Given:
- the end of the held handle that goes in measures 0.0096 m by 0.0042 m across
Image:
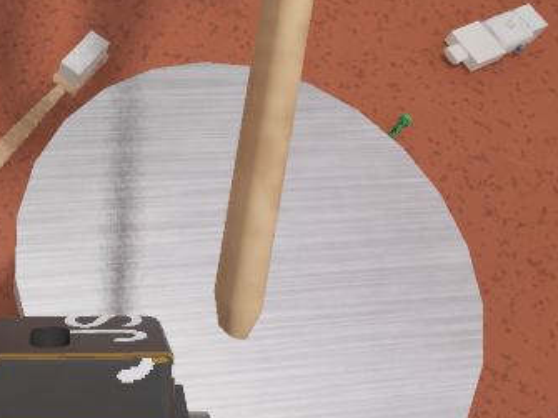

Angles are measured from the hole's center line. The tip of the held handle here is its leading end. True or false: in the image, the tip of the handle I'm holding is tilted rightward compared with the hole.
False
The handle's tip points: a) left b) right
a
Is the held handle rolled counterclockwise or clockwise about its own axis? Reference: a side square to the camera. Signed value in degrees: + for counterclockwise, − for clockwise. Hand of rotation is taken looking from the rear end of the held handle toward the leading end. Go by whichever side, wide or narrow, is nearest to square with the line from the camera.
23
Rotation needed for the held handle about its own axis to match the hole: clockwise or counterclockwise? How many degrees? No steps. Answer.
Clockwise, 11°
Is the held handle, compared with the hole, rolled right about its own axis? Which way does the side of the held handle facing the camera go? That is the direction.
Yes
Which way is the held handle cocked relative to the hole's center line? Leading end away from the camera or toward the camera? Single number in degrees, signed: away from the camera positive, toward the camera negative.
4
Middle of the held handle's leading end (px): [232, 331]
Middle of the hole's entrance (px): [49, 336]
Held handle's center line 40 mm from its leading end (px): [283, 20]
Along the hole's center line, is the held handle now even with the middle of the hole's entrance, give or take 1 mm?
Yes
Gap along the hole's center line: 0.7 mm
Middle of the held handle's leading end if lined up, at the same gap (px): [49, 331]
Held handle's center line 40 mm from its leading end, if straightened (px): [226, 18]
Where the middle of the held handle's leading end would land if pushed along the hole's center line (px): [232, 336]
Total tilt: 11°
